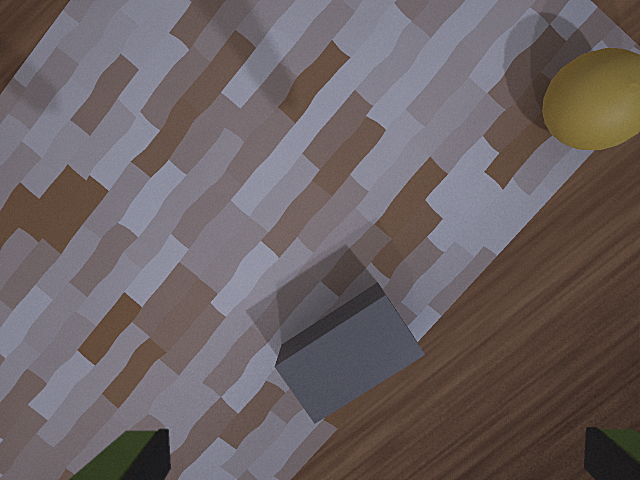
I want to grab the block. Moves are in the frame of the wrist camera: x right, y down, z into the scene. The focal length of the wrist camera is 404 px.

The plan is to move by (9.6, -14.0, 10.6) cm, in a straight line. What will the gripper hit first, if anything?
The ball

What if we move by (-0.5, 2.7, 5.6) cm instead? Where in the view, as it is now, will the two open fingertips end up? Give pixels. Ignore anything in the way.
(214, 442) and (469, 441)

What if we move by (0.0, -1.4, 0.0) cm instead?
(170, 386) and (583, 383)

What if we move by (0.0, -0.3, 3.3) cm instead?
(209, 385) and (513, 383)

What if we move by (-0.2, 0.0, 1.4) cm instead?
(181, 420) and (538, 418)

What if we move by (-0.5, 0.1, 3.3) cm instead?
(194, 397) and (497, 396)
